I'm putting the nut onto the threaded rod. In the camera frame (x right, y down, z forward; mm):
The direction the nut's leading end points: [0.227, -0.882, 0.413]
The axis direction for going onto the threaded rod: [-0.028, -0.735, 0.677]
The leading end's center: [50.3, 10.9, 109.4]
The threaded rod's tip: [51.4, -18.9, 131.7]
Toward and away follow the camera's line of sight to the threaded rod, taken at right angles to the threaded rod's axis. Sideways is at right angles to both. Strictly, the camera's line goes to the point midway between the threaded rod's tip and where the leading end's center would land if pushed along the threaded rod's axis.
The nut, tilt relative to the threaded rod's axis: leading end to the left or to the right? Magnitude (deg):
22° right

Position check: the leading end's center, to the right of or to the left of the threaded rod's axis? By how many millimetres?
4 mm left

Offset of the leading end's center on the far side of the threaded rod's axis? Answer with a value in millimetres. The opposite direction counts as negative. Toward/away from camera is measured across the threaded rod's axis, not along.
2

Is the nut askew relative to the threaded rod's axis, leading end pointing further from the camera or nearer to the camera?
nearer
